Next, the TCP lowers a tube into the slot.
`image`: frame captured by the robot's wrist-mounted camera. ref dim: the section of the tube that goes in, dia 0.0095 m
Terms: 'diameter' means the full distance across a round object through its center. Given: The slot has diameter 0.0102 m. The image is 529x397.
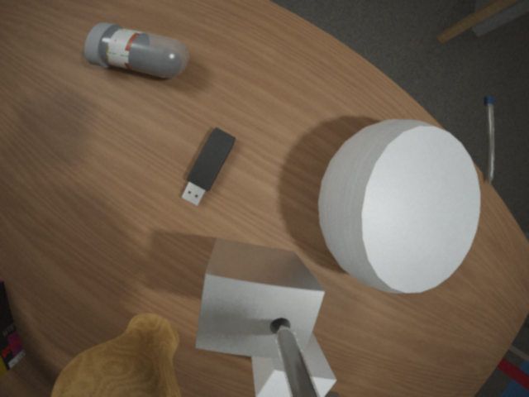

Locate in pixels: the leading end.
(282, 327)
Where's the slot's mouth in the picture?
(280, 326)
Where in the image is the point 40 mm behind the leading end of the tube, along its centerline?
(300, 383)
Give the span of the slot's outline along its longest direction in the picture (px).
21 px
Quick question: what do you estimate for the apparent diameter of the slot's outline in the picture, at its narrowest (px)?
16 px
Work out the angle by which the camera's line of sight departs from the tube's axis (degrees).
35°
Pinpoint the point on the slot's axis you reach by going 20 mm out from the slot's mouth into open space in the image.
(287, 350)
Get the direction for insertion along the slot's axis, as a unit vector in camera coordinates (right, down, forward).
[-0.09, -0.07, 0.99]
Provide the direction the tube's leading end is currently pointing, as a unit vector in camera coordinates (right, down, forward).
[-0.09, -0.07, 0.99]
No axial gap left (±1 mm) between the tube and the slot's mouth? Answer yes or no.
yes
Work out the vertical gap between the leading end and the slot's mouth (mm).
0.2 mm
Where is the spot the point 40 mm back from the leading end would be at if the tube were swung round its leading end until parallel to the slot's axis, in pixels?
(300, 383)
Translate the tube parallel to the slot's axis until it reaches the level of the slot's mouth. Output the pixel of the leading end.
(282, 327)
